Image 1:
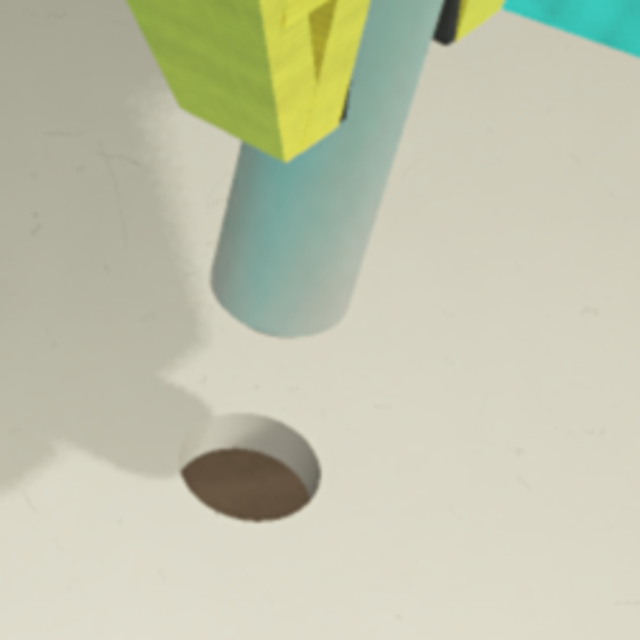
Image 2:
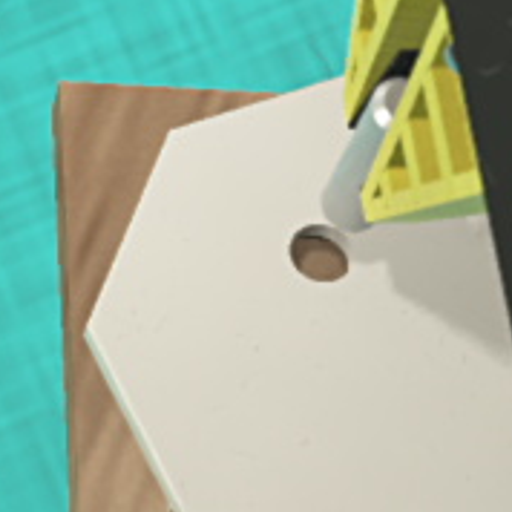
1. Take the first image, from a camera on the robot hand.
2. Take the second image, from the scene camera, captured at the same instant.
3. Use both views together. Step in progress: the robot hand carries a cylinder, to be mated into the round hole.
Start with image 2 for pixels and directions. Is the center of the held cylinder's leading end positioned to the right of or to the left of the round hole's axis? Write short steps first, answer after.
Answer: Tip at [348, 207], round hole at [321, 253]
Gap along the axis ≈ 13.9 mm
Pushed straight in, it lands at [327, 253]
Its miss has a component of 5.3 px right
Scale that way ≈ 7.34 px/mm
Offset = 5.3 / 7.34 = 0.7 mm
Final answer: Right
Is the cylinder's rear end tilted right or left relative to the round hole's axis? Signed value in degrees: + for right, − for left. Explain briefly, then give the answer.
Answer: Tip at [348, 207]
10 mm back along its center line: [365, 178]
If it were straight, that would be at [364, 173]
The difference has a component of 2.3 px right
At about 7.67 px/mm, that's 2.3 / 7.67 = 0.3 mm
Its rear end leans asin(0.3 / 10) = 2° that way, so its tip points left
Final answer: 2
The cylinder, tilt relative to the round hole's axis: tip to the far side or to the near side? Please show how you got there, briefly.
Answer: If it were straight, the cylinder would be seen about 30° from end-on
It's seen about 27° from end-on
Its rear end leans 30 - 27 = 3° to the near side, so its tip points to the far side
Final answer: Far side
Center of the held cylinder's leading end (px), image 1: [275, 302]
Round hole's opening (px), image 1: [249, 466]
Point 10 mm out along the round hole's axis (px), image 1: [274, 357]
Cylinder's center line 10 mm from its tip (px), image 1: [312, 168]
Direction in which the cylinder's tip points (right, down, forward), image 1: [-0.13, 0.68, 0.72]
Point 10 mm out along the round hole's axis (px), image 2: [336, 220]
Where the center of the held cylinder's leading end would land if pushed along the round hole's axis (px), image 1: [241, 458]
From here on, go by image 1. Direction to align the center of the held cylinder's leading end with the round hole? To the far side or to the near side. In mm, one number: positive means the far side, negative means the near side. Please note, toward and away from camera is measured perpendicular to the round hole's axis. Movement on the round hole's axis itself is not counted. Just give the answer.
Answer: -0.5
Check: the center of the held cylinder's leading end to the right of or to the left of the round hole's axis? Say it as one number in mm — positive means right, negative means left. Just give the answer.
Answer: -0.6
